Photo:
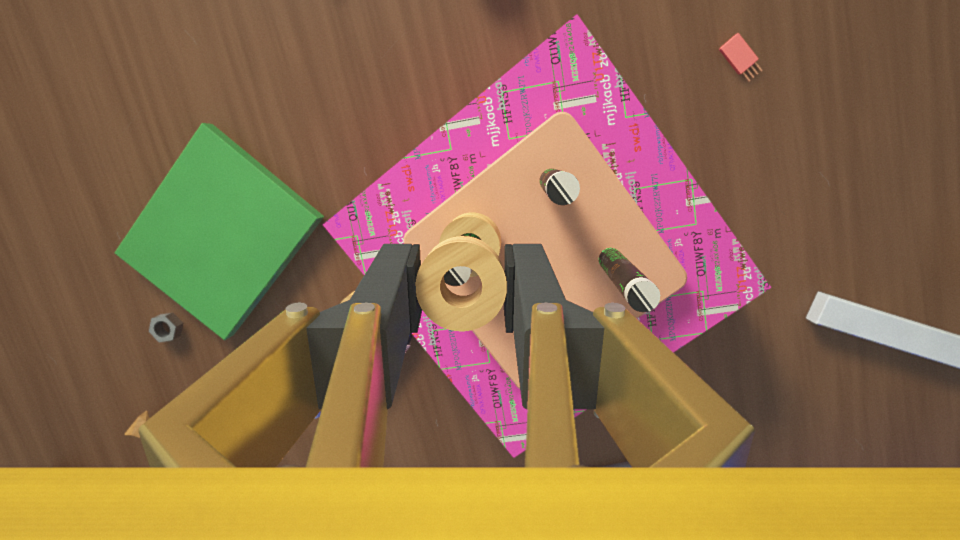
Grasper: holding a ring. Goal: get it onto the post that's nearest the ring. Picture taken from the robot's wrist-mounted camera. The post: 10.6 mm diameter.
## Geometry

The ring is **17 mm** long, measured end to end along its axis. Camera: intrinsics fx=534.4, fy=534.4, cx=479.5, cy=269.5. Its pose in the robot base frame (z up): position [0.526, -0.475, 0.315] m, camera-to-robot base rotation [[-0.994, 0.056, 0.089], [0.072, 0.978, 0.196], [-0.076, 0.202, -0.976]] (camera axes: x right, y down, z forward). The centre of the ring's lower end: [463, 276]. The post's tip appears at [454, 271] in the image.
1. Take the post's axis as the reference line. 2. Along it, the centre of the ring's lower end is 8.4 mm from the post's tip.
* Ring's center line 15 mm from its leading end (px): [461, 285]
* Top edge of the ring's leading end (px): [462, 236]
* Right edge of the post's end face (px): [470, 271]
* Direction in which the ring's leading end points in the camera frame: [0.00, -0.16, 0.99]
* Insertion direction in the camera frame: [0.08, -0.20, 0.98]
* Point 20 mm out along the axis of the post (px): [446, 284]
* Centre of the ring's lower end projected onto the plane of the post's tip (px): [465, 271]
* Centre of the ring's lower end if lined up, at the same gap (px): [451, 276]
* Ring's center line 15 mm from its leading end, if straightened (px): [457, 288]

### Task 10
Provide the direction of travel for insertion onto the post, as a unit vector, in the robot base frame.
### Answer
[0.00, 0.00, -1.00]

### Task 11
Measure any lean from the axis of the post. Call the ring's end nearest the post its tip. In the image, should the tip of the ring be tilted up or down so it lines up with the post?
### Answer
up

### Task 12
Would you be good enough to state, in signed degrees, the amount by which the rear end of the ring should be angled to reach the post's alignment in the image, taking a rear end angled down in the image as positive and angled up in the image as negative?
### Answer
+3°

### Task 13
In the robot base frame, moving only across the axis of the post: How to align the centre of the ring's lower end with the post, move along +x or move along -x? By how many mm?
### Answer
+x, 4 mm

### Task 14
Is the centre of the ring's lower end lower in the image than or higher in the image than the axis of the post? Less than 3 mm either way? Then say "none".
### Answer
none

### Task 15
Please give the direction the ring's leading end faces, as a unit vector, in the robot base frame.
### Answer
[0.08, 0.04, -1.00]

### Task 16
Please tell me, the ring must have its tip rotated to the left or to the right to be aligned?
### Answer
To the right.

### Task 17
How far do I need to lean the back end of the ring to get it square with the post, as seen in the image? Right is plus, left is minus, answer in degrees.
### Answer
-4°
